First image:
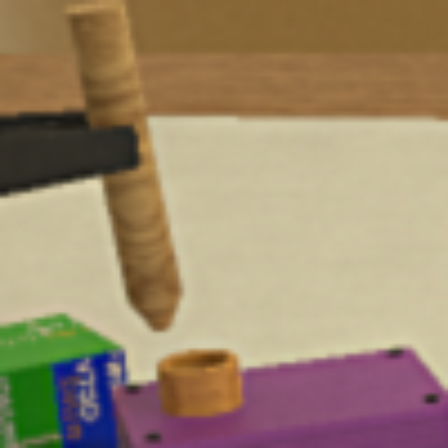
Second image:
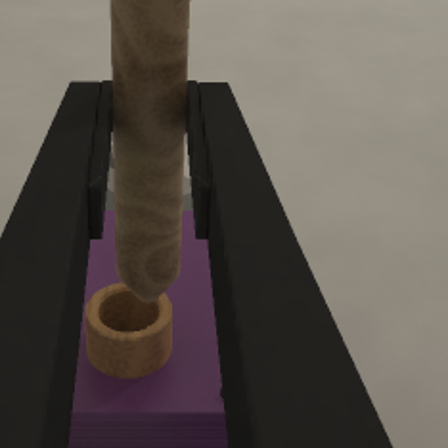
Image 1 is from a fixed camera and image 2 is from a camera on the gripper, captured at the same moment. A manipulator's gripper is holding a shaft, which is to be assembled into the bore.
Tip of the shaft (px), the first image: [162, 328]
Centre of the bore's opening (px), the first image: [197, 360]
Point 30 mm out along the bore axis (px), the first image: [184, 247]
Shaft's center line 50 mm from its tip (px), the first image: [121, 138]
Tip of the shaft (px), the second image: [147, 295]
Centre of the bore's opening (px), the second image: [128, 308]
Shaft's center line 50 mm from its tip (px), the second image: [149, 106]
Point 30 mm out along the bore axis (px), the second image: [127, 203]
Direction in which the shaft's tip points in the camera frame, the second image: [-0.02, 0.86, 0.51]
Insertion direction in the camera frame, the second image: [-0.02, 0.90, 0.43]
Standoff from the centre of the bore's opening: 10.9 mm
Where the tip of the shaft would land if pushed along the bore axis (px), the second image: [147, 333]
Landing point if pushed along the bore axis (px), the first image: [166, 369]

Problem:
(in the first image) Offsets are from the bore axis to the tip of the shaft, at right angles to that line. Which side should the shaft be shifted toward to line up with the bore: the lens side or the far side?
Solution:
the far side

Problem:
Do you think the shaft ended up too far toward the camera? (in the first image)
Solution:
Yes

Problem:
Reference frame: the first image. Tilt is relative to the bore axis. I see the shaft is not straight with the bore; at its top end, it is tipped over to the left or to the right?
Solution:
It is tipped to the left.

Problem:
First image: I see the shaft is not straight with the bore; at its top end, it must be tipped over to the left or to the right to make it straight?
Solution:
It must be tipped to the right.

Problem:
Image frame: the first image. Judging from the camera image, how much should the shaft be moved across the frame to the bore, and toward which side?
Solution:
8.0 mm toward the right

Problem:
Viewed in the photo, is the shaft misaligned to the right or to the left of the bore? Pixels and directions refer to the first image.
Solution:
Left

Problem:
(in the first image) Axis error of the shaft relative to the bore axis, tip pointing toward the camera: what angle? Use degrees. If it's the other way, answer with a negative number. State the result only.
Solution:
-1

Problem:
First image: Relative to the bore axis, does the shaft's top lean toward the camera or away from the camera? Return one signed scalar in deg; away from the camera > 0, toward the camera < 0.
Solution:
-1

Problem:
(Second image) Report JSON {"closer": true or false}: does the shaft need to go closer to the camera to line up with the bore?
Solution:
{"closer": false}

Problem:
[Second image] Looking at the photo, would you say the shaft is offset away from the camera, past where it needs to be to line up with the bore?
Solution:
No
